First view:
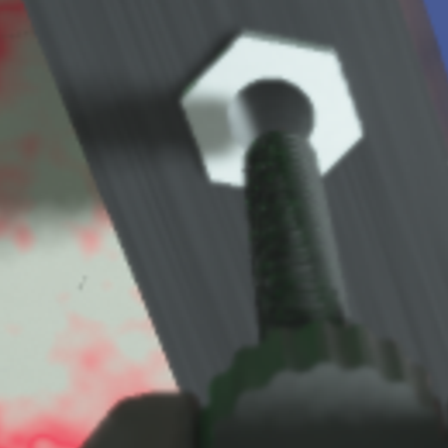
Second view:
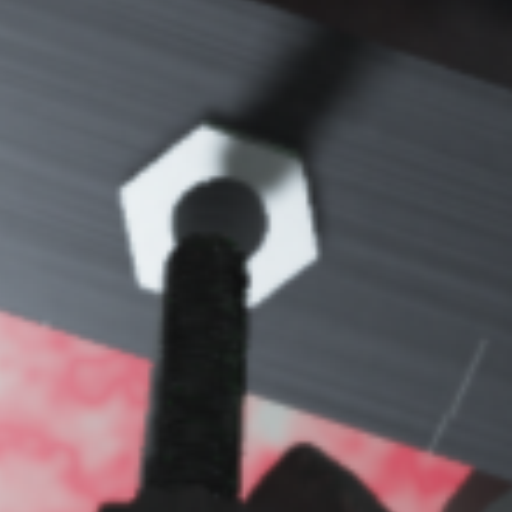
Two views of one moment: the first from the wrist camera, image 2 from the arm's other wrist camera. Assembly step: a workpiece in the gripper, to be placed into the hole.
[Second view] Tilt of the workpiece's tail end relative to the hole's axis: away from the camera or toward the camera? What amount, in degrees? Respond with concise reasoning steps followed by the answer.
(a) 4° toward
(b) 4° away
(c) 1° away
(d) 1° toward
If it were straight, the workpiece would be seen about 24° from end-on
It's seen about 28° from end-on
Its tail end leans 28 - 24 = 4° away from the camera, so its tip points toward the camera
=> b
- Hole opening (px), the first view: x=271, y=118
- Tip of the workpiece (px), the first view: x=280, y=163
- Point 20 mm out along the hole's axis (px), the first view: x=264, y=234
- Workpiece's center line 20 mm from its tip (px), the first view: x=298, y=289
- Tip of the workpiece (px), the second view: x=206, y=269
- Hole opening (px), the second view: x=219, y=223
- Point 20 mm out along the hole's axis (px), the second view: x=224, y=348
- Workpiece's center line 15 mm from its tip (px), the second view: x=197, y=384
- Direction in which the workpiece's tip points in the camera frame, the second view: [0.05, -0.41, 0.91]
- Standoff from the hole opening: 7.2 mm
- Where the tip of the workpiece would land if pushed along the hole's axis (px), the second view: x=205, y=227
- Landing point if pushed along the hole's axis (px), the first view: x=281, y=124
